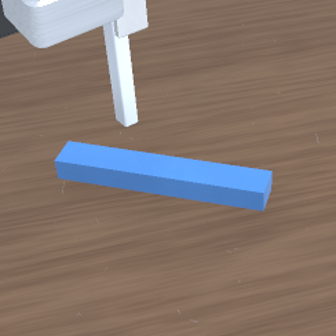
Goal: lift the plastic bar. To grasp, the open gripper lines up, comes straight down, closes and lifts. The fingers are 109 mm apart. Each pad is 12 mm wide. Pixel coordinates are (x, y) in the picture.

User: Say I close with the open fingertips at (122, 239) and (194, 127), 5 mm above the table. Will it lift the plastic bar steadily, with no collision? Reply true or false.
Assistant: true
